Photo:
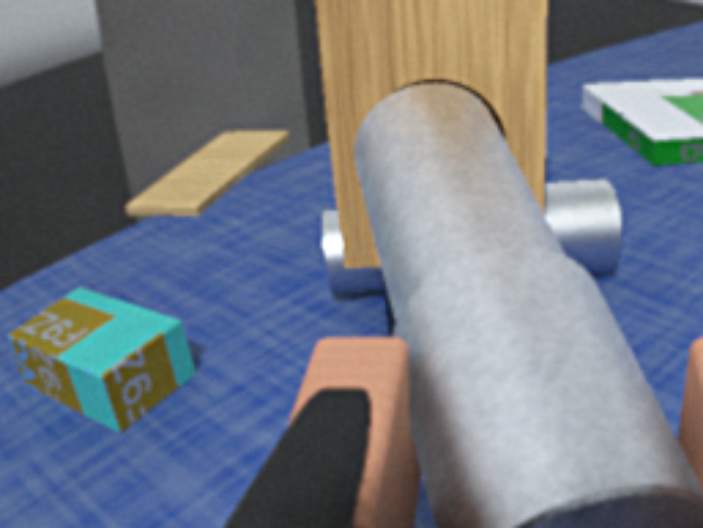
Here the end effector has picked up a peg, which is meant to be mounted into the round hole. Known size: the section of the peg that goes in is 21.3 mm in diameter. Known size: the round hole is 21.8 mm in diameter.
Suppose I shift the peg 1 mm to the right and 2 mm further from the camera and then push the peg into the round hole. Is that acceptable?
Not yet. Tilt the peg's back end 19° to the left and 6° nearer to the camera, pivoting on its tip. Then make that move, and slide it straight in.
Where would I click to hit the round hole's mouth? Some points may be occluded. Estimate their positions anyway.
x=436, y=145
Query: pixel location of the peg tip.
x=425, y=147
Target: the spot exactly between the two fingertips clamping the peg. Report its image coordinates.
x=548, y=413
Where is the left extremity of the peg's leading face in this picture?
x=355, y=139
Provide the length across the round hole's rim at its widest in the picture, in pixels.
139
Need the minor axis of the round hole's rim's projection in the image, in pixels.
128
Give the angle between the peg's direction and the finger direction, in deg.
20
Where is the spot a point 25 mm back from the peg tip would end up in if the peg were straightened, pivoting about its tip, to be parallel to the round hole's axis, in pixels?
x=404, y=217
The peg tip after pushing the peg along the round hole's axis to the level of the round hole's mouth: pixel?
x=430, y=131
